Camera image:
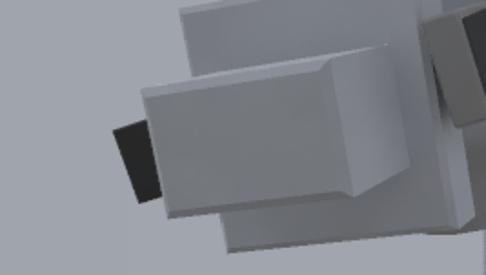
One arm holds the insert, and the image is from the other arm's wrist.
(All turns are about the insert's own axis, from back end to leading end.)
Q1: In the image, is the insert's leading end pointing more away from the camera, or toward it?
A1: Toward
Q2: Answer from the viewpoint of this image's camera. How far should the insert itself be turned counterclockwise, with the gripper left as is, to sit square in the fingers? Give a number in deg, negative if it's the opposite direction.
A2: 9
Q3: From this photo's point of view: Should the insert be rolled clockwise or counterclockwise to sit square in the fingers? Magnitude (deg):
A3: Counterclockwise, 9°
